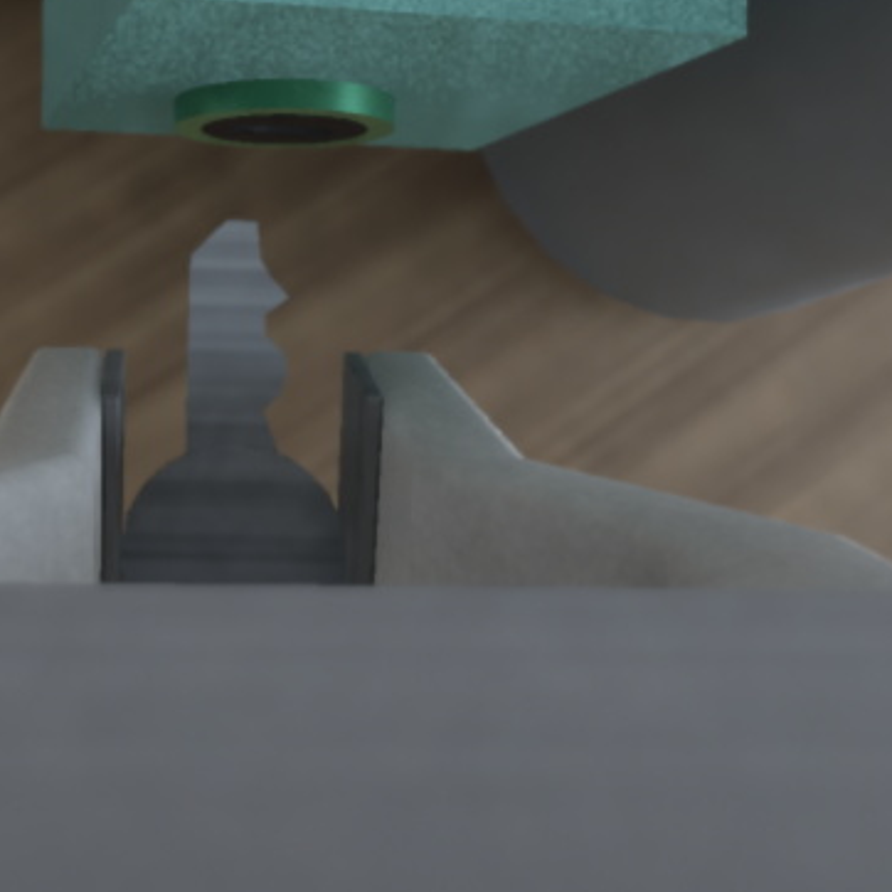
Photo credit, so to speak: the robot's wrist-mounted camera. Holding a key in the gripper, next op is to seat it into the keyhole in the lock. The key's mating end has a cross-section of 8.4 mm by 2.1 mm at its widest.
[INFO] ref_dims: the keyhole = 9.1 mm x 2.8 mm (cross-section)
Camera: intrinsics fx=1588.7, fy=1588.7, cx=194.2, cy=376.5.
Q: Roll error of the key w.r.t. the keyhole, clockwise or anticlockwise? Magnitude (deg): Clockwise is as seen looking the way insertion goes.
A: anticlockwise, 11°
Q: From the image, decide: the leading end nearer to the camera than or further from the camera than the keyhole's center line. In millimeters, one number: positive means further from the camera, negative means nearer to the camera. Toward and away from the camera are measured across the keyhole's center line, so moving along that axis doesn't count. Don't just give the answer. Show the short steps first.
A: Leading end at [241, 221], keyhole at [284, 129]
Gap along the axis ≈ 8.4 mm
Pushed straight in, it lands at [242, 122]
Its miss has a component of 6.9 px nearer to the camera
Scale that way ≈ 2.15 px/mm
Offset = 6.9 / 2.15 = 3.2 mm
Answer: -3.2
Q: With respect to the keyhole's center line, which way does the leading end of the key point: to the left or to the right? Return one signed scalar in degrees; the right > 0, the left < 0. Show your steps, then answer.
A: Leading end at [241, 221]
20 mm back along its center line: [235, 458]
If it were straight, that would be at [238, 459]
The difference has a component of 3.6 px to the left
At about 11.88 px/mm, that's 3.6 / 11.88 = 0.3 mm
Its tail end leans asin(0.3 / 20) = 1° that way, so its leading end points to the right
Answer: 1
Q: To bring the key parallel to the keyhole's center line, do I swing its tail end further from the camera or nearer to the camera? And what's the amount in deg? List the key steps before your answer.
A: If it were straight, the key would be seen about 83° from end-on
It's seen about 87° from end-on
Its tail end leans 87 - 83 = 4° further from the camera, so its leading end points nearer to the camera
Answer: nearer, 4°
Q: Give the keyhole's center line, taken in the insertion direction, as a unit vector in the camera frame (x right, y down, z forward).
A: [0.01, -1.00, 0.03]
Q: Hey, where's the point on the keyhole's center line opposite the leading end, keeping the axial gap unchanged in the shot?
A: [283, 226]
